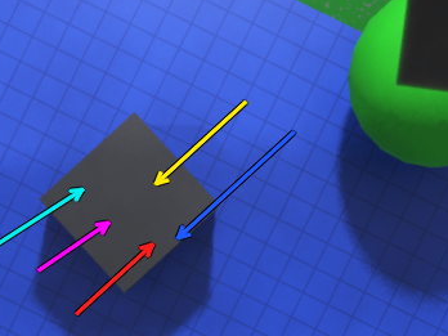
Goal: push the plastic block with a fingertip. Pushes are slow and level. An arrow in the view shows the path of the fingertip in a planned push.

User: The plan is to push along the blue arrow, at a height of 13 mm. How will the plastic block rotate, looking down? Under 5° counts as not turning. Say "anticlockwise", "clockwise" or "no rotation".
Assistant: clockwise
